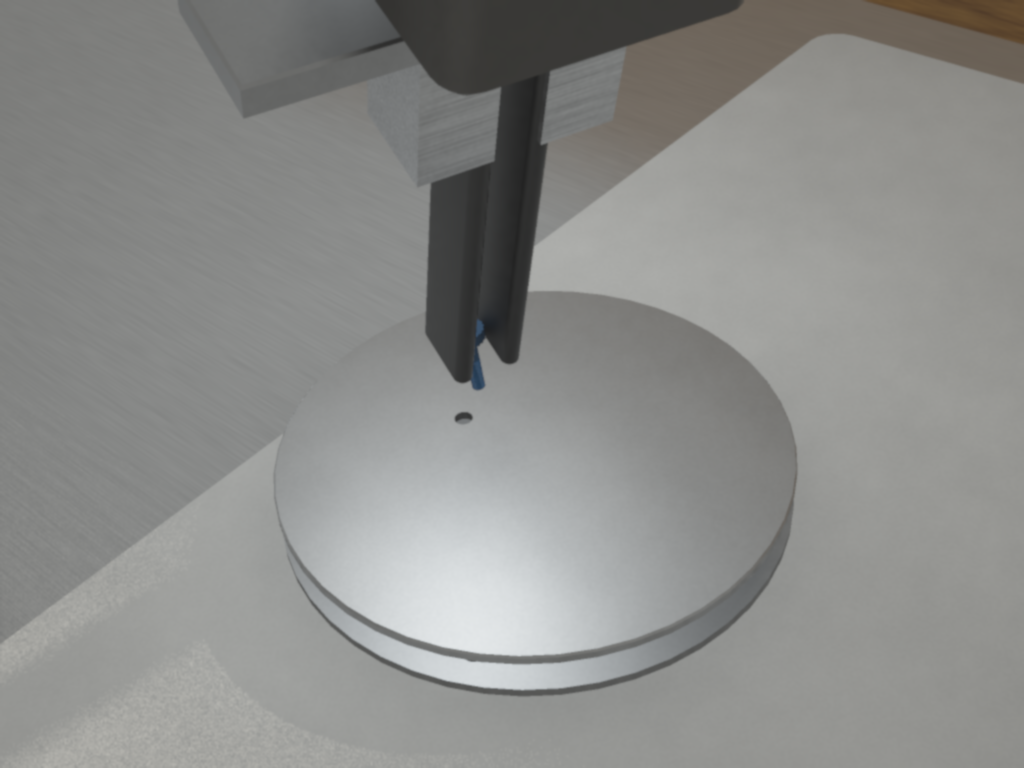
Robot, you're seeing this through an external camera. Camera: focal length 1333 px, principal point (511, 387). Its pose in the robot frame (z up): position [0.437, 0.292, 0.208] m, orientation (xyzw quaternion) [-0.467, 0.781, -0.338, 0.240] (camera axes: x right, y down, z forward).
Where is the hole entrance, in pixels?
(463, 418)
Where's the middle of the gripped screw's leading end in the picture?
(478, 386)
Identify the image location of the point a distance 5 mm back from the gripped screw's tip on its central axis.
(475, 369)
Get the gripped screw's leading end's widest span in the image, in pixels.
14
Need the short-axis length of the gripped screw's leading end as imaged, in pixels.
9
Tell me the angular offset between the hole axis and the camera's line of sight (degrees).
48
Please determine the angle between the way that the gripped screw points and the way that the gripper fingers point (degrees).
17
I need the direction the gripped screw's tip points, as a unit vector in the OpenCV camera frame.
[0.14, 0.72, 0.69]
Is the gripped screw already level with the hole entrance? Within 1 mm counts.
no
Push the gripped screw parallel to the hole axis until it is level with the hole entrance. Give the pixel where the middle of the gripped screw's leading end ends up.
(481, 414)
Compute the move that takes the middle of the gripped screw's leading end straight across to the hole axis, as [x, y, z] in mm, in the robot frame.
[0.8, 4.0, 0.0]
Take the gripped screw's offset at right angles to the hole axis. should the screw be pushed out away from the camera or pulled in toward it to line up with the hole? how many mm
pulled in toward the camera, 0.7 mm
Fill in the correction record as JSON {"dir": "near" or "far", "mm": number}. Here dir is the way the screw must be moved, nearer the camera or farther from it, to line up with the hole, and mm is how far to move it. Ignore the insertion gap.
{"dir": "near", "mm": 0.7}
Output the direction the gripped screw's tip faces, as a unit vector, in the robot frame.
[0.01, -0.09, -1.00]
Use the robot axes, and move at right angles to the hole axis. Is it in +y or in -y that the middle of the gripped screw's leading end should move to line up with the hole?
+y
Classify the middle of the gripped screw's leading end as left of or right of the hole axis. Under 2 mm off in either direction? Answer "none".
right
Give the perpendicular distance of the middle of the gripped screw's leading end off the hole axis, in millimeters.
4.1
